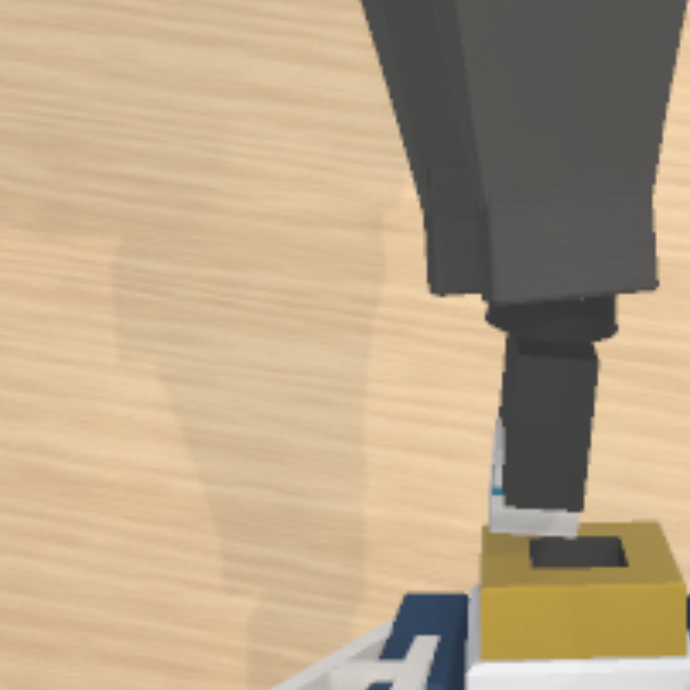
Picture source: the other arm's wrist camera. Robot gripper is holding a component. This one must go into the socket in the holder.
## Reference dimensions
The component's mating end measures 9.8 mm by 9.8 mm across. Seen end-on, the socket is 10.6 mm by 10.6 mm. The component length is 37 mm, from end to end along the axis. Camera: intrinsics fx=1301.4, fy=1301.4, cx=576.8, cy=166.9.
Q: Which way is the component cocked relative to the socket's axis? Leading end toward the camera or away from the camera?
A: away
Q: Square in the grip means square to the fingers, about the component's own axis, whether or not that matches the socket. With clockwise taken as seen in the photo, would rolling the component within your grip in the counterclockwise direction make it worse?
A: No
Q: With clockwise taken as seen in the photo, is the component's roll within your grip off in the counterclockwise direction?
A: No
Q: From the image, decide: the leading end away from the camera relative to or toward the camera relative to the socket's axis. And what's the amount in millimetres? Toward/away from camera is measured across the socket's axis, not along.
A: 0 mm
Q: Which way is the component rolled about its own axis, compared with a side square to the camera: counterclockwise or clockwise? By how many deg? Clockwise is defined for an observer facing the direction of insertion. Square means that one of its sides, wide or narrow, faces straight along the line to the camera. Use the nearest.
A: counterclockwise, 5°
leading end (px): [531, 517]
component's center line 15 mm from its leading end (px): [544, 392]
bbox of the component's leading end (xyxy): [490, 498, 574, 537]
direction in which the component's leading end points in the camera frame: [-0.10, 0.98, 0.14]
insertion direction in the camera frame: [0.00, 1.00, 0.04]
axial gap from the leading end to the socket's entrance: 4 mm
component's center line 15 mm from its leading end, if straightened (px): [531, 387]
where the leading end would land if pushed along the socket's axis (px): [531, 553]
